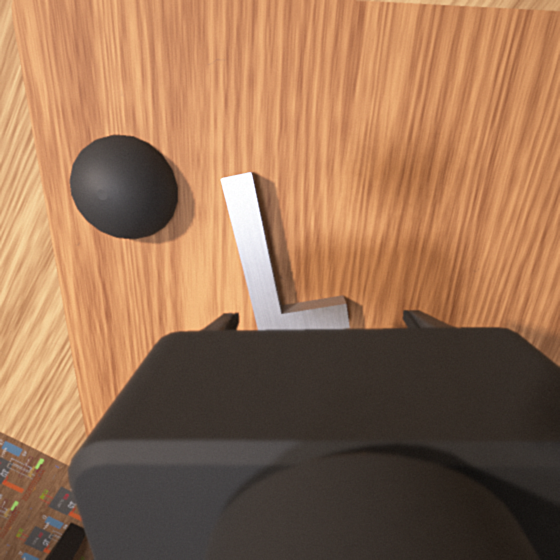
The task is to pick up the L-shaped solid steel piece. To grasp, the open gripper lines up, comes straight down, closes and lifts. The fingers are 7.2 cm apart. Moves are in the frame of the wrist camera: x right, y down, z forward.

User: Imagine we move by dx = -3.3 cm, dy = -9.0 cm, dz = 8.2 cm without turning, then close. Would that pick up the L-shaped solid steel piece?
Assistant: No.
